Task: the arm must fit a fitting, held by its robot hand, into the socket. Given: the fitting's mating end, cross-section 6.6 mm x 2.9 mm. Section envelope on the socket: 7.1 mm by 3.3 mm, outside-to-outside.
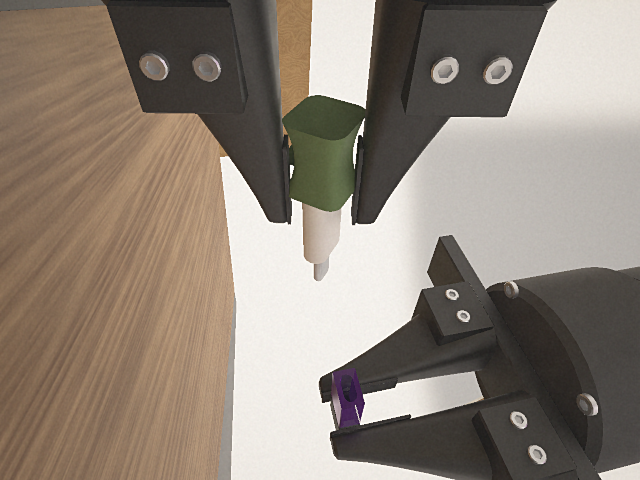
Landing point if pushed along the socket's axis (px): (321, 278)
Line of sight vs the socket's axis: 22.8°
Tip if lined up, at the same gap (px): (349, 383)
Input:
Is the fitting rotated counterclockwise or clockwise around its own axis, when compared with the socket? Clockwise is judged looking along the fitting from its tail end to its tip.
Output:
Clockwise
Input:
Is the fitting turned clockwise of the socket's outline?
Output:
Yes.
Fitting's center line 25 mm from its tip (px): (322, 214)
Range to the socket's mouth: 10.8 cm
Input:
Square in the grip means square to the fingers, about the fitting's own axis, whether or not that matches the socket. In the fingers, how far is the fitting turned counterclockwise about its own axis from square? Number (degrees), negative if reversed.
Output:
-28.1
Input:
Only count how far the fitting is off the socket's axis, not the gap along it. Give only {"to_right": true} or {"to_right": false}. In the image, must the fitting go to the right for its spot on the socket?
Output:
{"to_right": true}
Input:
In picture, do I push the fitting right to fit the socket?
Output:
Yes
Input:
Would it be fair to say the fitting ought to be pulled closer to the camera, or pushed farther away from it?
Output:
pulled
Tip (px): (321, 273)
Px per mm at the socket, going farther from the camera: 3.9
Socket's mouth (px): (348, 387)
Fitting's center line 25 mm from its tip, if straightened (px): (322, 214)
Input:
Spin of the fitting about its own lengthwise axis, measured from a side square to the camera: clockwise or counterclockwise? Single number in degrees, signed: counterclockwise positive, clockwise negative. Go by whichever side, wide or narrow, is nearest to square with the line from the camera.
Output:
-27.2
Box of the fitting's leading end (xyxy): [313, 266, 328, 281]
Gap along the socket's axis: 2.4 mm
